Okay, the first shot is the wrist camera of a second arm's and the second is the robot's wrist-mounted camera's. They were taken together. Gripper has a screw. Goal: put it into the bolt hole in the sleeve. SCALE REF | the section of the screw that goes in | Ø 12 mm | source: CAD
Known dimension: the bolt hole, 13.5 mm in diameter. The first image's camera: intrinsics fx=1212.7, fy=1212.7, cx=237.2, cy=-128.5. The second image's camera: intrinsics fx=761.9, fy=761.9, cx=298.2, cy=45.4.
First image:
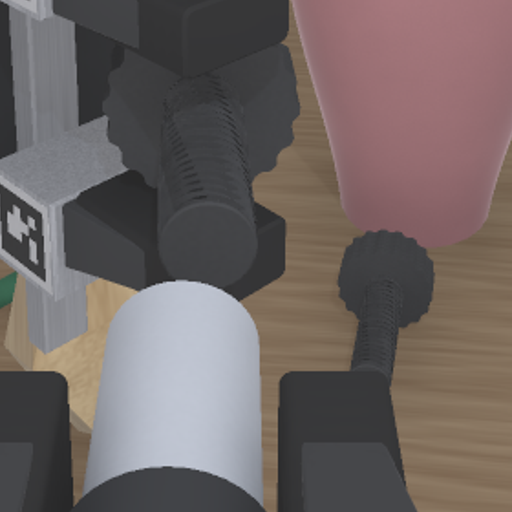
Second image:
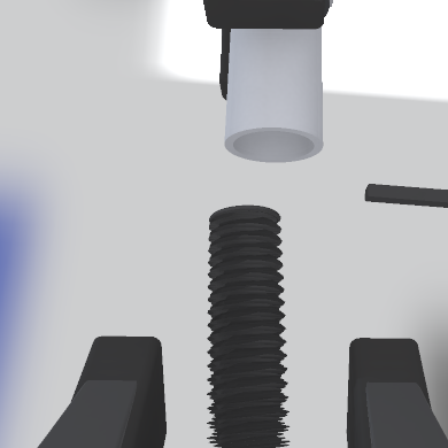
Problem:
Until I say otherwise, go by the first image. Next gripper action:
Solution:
Swing the screw's rear end 3° right and 4° toward the camera, pivoting on its tip. Move the screw 2.2 mm left and 4.7 mm away from the camera. Then guide it straight in.

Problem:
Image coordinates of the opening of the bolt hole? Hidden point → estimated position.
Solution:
[182, 346]

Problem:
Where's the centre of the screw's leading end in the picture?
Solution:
[208, 247]

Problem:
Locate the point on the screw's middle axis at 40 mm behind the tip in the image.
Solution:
[201, 101]

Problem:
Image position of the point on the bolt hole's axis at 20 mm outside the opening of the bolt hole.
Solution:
[189, 237]

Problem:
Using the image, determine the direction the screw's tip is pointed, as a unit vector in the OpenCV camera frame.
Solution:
[0.05, 0.24, -0.97]

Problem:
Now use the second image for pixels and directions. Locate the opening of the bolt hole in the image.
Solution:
[273, 146]

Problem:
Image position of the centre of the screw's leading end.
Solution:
[244, 216]

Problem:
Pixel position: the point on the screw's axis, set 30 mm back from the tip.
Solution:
[248, 420]

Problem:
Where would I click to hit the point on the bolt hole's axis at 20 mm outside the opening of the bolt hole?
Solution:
[271, 268]

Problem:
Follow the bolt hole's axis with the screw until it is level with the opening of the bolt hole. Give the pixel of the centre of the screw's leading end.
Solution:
[247, 151]

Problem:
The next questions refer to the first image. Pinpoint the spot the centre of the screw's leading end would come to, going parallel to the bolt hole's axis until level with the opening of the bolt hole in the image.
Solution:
[205, 310]
